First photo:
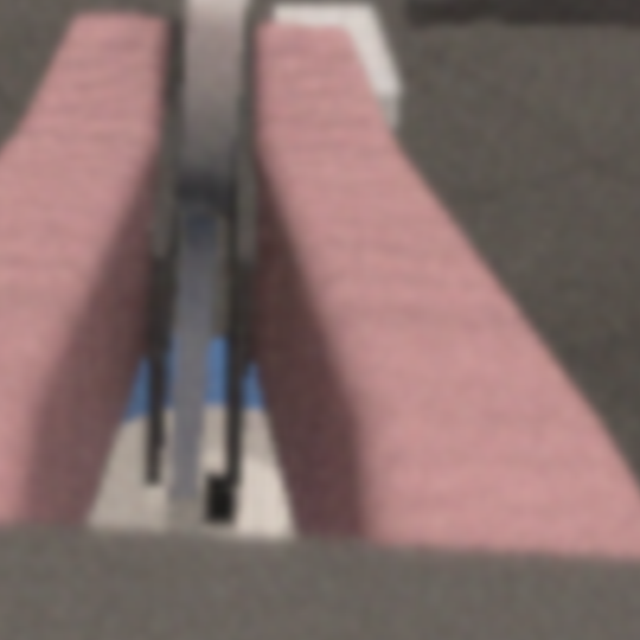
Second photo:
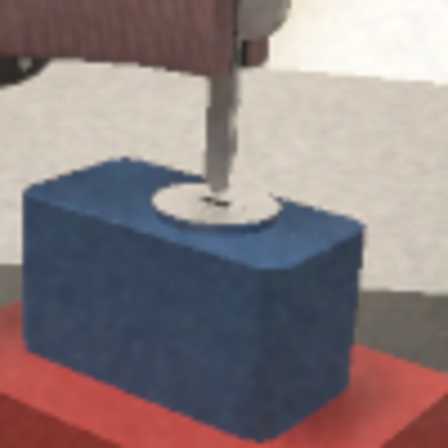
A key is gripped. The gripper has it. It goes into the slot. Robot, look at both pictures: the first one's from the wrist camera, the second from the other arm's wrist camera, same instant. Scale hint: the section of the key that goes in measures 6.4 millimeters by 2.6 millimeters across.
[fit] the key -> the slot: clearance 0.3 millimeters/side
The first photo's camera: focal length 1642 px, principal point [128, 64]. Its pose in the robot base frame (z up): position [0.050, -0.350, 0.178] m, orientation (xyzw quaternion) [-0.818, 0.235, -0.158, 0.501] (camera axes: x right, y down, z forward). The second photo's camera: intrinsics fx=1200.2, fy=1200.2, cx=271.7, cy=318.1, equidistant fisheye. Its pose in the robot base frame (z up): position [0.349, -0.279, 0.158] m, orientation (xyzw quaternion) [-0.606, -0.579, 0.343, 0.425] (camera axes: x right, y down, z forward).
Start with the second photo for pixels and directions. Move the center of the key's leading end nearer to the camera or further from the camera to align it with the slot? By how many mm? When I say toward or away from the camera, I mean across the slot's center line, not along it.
4 mm nearer
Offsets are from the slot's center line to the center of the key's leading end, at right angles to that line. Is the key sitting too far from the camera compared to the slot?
Yes
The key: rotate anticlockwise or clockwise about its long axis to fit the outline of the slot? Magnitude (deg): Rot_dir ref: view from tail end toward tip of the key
2° clockwise
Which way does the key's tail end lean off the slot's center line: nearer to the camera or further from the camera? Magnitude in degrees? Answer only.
1° nearer
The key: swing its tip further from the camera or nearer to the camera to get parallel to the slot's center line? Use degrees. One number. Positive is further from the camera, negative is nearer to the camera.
-1
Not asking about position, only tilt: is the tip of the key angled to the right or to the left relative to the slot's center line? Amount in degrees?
0°
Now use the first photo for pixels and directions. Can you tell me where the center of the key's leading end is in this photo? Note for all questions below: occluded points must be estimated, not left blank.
[182, 500]
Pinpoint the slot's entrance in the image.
[220, 499]
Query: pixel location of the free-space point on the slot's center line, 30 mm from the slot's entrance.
[238, 203]
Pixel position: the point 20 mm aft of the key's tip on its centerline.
[195, 307]
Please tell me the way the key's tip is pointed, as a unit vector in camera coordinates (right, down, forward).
[-0.04, 0.89, 0.45]
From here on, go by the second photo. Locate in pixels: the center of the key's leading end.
[219, 192]
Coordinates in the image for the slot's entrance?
[216, 202]
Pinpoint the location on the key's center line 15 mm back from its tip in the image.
[223, 122]
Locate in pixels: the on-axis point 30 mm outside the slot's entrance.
[225, 58]
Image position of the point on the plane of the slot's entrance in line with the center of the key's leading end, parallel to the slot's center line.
[218, 197]
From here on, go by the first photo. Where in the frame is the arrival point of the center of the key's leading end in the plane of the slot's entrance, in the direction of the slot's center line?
[182, 509]
